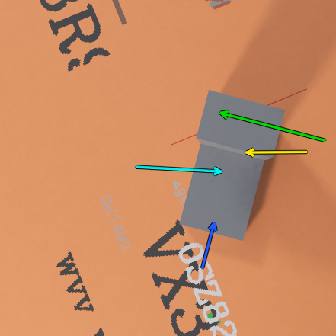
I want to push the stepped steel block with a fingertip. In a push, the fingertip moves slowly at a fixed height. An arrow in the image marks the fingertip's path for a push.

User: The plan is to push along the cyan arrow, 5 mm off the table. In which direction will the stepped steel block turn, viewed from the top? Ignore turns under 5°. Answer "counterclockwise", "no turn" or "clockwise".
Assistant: counterclockwise
